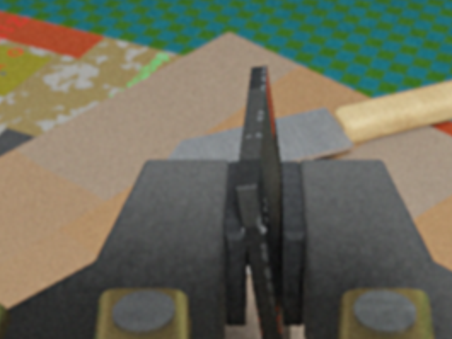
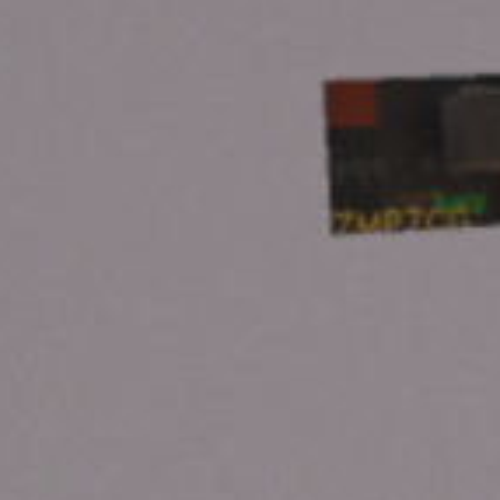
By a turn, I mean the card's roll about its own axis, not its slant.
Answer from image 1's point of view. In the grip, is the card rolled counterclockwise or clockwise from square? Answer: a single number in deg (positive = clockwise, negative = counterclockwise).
-8
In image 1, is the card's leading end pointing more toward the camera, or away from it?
away
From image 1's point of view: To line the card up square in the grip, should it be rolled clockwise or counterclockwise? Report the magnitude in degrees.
clockwise, 8°
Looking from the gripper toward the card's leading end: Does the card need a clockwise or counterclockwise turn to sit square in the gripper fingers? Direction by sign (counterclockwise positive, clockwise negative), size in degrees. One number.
-8
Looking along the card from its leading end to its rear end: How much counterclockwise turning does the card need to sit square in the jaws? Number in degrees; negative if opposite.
8
